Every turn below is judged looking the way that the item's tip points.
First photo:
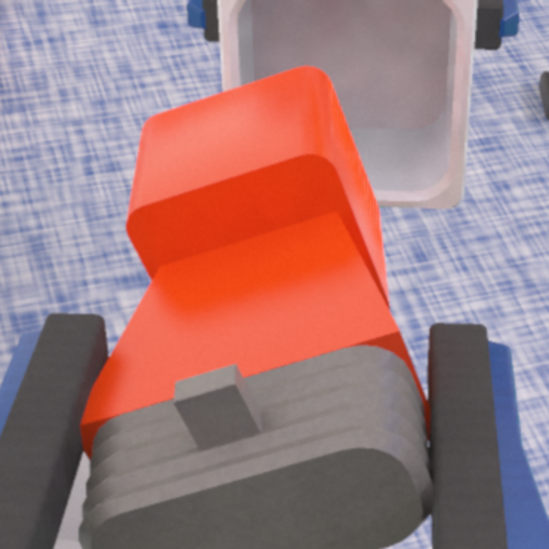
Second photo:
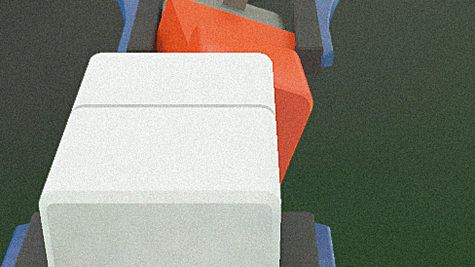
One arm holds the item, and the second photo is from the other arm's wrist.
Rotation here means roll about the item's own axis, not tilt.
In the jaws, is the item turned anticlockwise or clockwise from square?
Anticlockwise
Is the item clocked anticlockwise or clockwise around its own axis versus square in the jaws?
Anticlockwise
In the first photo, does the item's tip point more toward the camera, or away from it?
Away
